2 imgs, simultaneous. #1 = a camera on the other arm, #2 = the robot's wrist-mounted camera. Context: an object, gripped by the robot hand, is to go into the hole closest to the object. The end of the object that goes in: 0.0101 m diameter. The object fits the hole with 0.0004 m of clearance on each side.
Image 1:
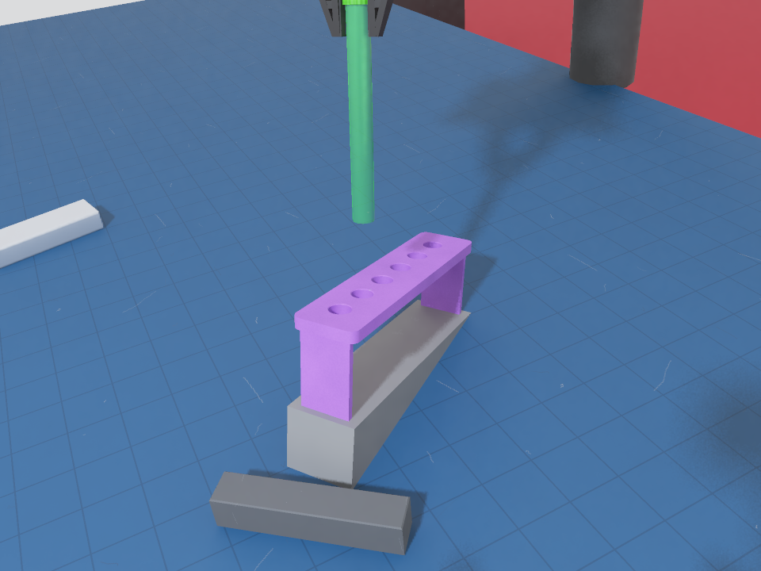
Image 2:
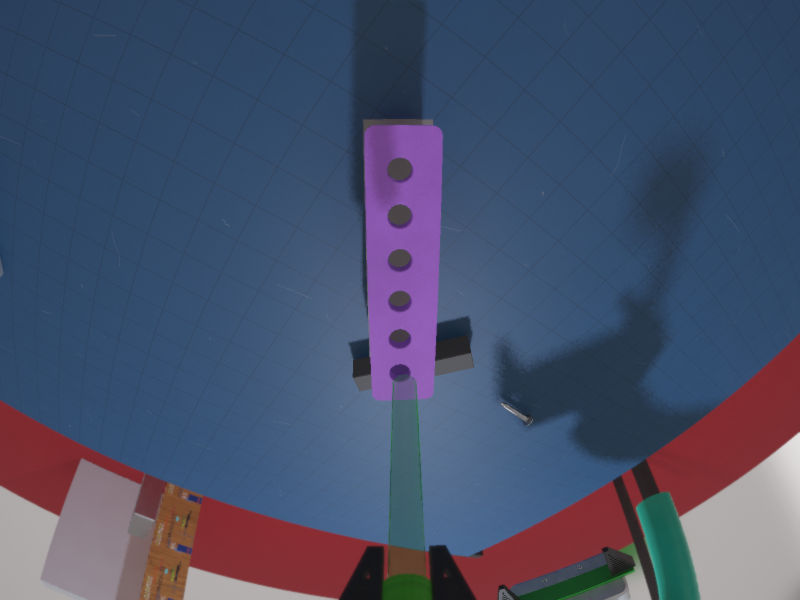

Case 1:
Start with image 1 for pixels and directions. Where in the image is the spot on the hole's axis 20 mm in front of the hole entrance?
(363, 254)
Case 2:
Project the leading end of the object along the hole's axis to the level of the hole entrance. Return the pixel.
(361, 293)
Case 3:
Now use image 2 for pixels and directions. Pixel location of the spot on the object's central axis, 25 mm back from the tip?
(405, 422)
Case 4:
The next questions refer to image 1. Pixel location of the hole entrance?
(362, 293)
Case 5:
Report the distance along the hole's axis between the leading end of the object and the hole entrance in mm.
36 mm
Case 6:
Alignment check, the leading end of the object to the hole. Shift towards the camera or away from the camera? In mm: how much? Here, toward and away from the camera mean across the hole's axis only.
0 mm
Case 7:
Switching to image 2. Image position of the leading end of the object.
(404, 383)
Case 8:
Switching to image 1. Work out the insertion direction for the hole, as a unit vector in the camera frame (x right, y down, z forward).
[-0.03, 0.92, 0.39]
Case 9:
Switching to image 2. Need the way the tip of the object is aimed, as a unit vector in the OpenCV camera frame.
[0.00, -0.42, 0.91]
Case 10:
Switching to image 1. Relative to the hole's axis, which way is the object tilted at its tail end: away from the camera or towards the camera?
Away
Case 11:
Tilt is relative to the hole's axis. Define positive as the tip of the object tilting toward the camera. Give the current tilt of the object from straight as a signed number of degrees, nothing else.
2
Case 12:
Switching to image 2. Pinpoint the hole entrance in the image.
(399, 339)
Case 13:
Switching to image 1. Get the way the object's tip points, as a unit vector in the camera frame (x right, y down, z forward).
[0.02, 0.93, 0.37]
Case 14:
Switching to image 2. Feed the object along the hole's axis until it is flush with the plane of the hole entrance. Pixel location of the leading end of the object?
(399, 339)
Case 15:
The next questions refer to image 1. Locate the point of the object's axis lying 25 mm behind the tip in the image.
(362, 166)
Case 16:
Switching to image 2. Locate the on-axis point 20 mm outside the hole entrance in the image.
(402, 361)
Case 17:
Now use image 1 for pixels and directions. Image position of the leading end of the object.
(363, 221)
